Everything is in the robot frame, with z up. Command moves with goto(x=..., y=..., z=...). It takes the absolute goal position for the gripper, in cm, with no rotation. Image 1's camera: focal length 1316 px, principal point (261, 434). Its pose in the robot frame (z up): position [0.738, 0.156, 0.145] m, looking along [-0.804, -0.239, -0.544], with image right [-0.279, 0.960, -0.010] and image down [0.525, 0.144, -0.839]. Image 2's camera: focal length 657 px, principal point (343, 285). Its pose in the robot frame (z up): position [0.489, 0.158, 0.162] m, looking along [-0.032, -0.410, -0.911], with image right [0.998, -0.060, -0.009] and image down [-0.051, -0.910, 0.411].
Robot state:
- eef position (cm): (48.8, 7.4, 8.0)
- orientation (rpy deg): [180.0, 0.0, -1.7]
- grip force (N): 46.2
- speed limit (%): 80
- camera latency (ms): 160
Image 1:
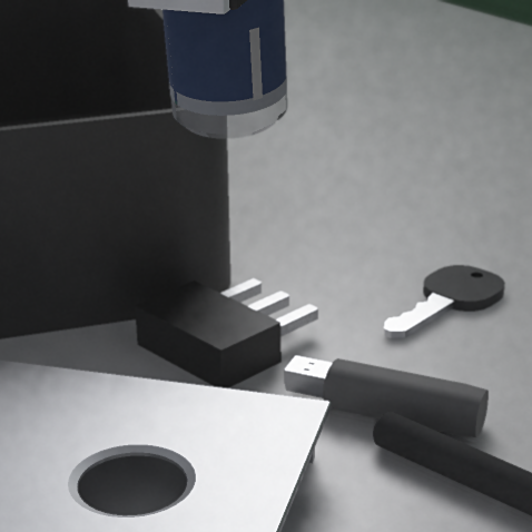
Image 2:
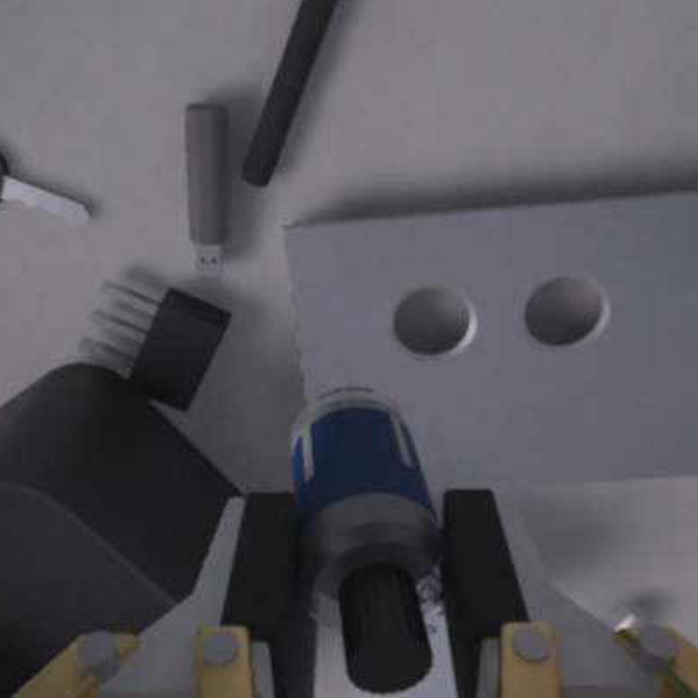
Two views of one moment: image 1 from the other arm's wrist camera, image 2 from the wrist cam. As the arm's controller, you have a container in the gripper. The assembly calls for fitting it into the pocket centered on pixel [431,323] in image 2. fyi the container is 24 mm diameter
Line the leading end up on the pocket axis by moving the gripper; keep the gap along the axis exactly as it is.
goto(x=51.4, y=5.7, z=8.0)
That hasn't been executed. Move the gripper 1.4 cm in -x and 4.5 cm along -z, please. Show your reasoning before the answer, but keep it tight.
Now at (48.8, 7.4, 8.0)
Move by (-1.4, 0.0, -4.5)
x: 48.8 - 1.4 = 47.4
y: 7.4 + 0.0 = 7.4
z: 8.0 - 4.5 = 3.5
Answer: goto(x=47.4, y=7.4, z=3.5)
